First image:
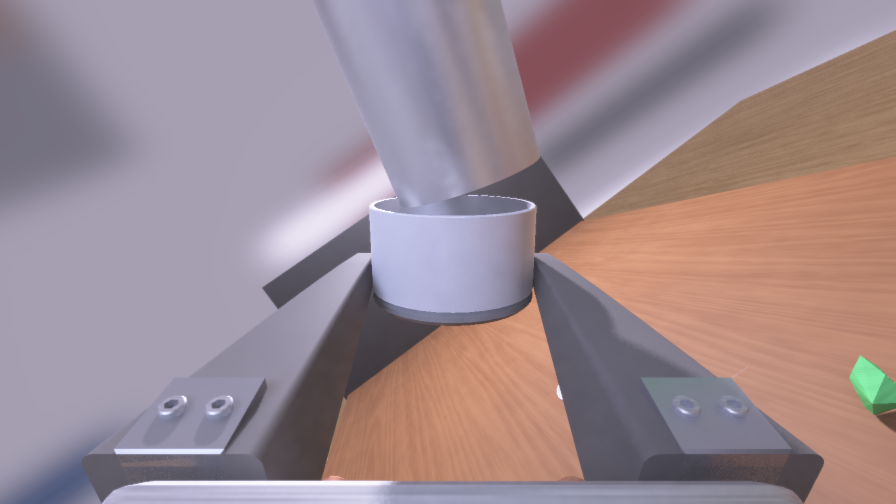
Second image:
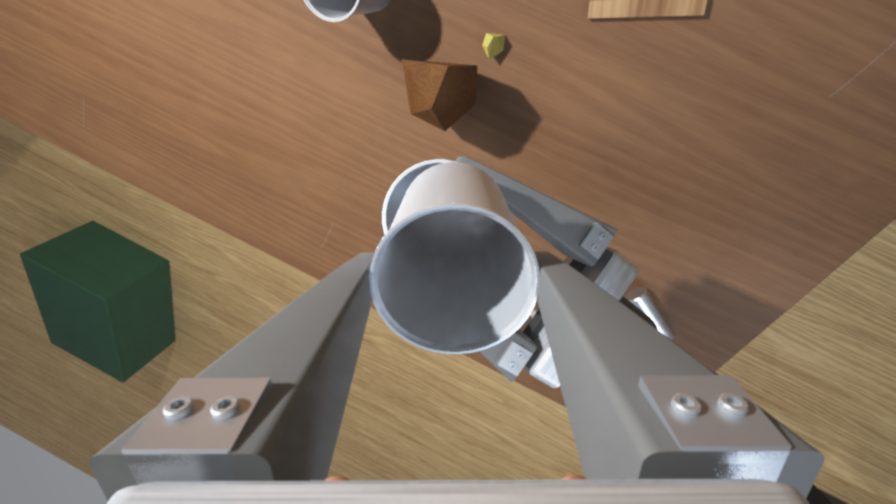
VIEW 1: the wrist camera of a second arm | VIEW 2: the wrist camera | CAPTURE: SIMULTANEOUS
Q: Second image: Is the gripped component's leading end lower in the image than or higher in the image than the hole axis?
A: Higher
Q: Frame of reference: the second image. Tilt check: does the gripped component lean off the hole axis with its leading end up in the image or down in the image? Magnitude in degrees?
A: Up, 18 deg
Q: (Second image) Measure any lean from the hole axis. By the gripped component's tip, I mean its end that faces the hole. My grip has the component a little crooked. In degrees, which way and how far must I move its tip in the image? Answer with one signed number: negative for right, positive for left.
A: 8°
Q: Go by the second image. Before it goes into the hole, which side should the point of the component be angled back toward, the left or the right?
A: It should be angled back toward the left.
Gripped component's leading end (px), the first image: [468, 179]
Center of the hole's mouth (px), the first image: [452, 203]
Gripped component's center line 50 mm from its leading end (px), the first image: [417, 30]
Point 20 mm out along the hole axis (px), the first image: [452, 146]
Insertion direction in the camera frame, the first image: [0.00, 0.97, 0.23]
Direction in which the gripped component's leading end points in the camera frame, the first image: [0.33, 0.90, 0.28]
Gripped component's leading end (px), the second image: [454, 212]
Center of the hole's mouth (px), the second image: [440, 218]
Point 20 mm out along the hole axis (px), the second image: [445, 219]
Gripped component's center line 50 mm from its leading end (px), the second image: [454, 256]
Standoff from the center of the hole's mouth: 8.8 mm
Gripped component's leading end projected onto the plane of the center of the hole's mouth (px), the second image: [451, 212]
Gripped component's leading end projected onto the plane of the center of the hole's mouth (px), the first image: [468, 204]
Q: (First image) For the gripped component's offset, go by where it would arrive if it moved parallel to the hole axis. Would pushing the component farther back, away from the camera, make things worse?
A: No
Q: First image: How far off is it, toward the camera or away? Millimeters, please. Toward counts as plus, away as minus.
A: +2.9 mm
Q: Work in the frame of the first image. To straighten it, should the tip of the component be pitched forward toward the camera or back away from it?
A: The tip should be pitched forward toward the camera.
